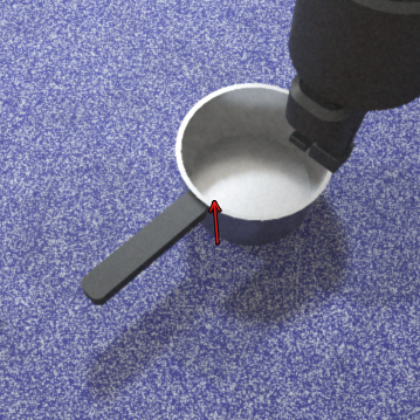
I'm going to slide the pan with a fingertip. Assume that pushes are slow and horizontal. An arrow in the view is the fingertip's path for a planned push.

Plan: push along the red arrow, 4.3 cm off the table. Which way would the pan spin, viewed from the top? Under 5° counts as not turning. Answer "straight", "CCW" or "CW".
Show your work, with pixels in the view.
The push goes from (217, 243) to (214, 201).
In the view, it goes mostly up.
The center of mass is at (245, 178). Projected to the push's height, it's at (247, 167).
The push's line passes left of the center of mass.
Pushing up, left of the center of mass, turns it clockwise.
Answer: CW
